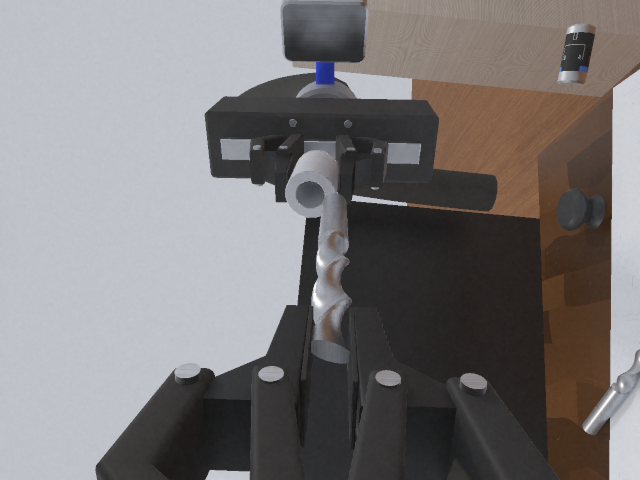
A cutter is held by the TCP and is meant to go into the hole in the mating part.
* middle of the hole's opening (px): (310, 195)
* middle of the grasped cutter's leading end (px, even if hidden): (334, 203)
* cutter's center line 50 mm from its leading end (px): (333, 239)
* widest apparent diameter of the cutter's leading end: 19 px
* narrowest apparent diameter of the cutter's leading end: 18 px
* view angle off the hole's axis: 23.8°
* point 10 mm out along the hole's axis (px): (307, 203)
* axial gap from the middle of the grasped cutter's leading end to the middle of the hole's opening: 11 mm
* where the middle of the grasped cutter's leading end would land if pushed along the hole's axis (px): (336, 194)

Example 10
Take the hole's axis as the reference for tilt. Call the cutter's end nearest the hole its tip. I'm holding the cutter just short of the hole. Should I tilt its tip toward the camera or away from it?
Toward the camera.

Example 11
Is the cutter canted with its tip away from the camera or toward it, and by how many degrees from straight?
Tip away from the camera, 8.8°

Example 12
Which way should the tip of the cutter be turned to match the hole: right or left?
Right

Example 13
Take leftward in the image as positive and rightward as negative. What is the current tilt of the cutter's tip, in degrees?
2.0°

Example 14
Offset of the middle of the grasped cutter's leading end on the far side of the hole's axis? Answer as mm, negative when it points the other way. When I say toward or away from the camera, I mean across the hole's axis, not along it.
-4

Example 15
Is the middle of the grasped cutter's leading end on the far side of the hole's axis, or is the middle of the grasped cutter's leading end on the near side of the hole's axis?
near side
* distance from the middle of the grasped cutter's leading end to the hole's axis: 13 mm
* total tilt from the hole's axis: 9.0°
